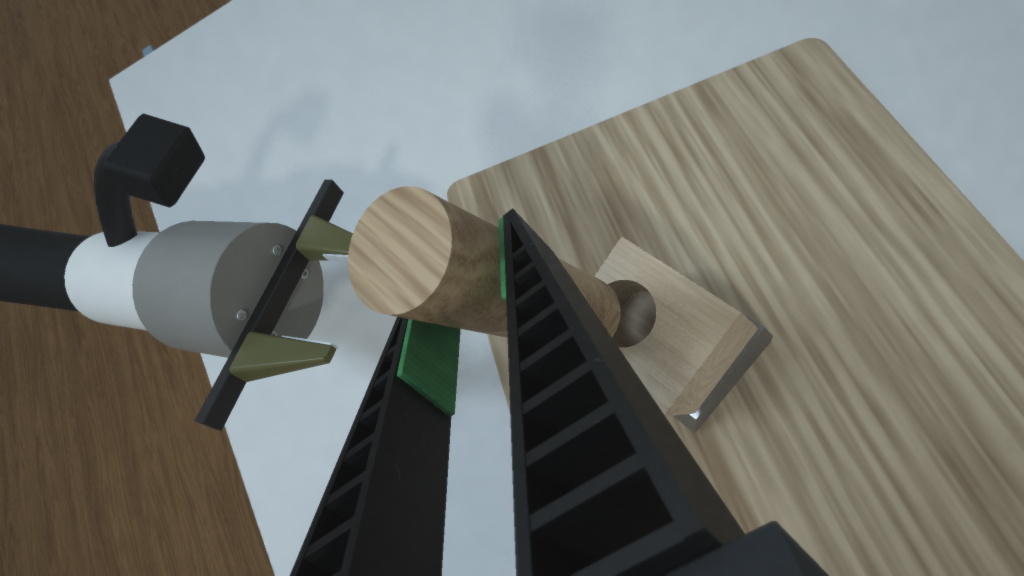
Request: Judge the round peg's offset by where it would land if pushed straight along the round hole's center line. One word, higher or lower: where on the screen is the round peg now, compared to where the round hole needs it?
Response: lower
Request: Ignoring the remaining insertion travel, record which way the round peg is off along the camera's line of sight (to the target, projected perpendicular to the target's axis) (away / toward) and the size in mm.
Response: Away, 2 mm
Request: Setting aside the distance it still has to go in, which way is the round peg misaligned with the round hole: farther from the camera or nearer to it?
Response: Farther
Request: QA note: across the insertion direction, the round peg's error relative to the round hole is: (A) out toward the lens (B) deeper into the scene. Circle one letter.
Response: B
